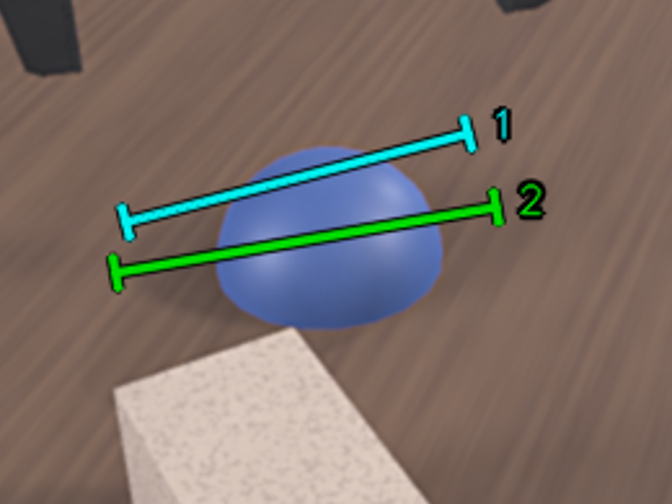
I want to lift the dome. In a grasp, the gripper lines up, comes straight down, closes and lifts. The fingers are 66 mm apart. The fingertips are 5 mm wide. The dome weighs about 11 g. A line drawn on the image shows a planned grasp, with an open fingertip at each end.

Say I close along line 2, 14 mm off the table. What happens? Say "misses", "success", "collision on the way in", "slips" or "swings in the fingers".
slips
